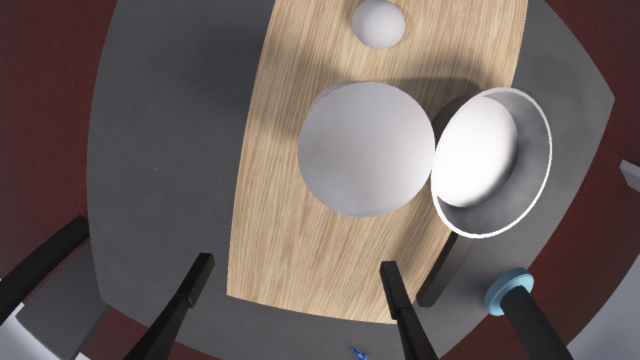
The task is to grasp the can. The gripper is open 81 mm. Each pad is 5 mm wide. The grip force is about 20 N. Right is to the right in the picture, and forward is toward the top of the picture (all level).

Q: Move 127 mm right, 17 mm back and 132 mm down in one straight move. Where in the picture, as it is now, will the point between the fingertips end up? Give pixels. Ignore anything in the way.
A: (434, 188)

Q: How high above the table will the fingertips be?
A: 11 mm

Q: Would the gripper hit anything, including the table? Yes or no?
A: No

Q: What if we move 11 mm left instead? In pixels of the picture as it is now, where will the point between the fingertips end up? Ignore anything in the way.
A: (272, 264)
